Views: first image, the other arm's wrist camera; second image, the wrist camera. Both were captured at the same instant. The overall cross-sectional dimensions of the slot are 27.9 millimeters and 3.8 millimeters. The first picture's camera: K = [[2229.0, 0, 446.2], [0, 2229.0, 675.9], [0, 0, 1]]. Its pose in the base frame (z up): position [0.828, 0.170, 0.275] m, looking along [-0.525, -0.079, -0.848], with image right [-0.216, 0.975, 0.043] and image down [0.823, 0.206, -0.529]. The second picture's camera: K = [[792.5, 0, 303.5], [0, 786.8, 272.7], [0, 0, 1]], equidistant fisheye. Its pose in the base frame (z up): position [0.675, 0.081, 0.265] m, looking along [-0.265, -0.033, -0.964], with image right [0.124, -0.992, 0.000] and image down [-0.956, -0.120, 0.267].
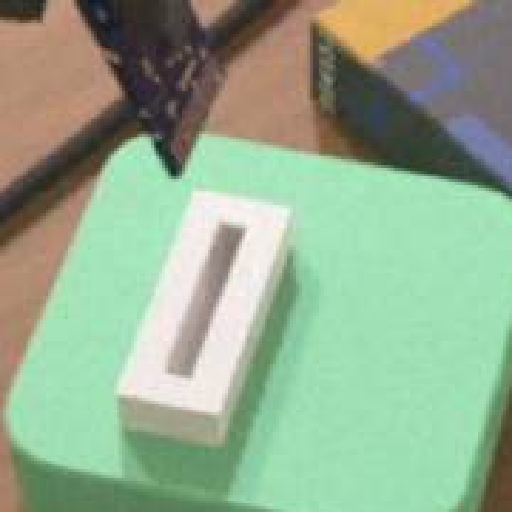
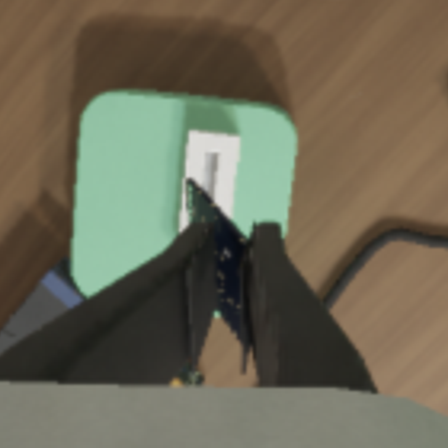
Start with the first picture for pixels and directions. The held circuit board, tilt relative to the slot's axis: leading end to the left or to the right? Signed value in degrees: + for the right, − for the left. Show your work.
Leading end at (200, 126)
10 mm back along its center line: (163, 56)
If it were straight, that would be at (195, 65)
The difference has a component of 32.0 px to the left
At about 8.25 px/mm, that's 32.0 / 8.25 = 3.9 mm
Its back end leans asin(3.9 / 10) = 23° that way, so its leading end points to the right
So: 23
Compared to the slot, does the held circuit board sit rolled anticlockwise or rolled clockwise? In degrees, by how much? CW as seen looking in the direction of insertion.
anticlockwise, 7°
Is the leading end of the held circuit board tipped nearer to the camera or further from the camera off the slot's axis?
nearer
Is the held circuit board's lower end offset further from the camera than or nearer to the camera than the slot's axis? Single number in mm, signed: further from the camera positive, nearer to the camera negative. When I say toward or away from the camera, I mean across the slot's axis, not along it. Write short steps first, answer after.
The first picture: leading end at (200, 126), slot at (206, 298)
The second picture: leading end at (189, 224), slot at (207, 199)
Let g be the gap along the axis, d the offset away from the first picture's camera, and s the offset to the right in the first picture
s ≈ 0.8 mm
In the first picture it looks 21.2 mm out along the axis: 0.66 g + 0.75 d = 21.2
In the second picture it looks -0.3 mm across the axis (right is positive): 0.73 d - 0.69 s = -0.3
Solving: g = 31.7 mm, d = 0.3 mm
So: 0.3
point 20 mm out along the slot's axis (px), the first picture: (198, 194)
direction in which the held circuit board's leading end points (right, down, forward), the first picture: [0.38, 0.71, 0.59]
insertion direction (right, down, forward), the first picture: [-0.04, 0.53, 0.85]
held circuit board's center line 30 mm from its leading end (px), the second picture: (234, 281)
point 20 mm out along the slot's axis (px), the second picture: (197, 213)
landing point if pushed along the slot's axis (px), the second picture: (204, 201)
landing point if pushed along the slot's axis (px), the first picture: (211, 295)
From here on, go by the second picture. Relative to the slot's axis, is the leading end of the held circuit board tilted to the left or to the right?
left
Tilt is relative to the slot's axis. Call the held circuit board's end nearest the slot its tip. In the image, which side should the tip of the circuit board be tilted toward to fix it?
Right
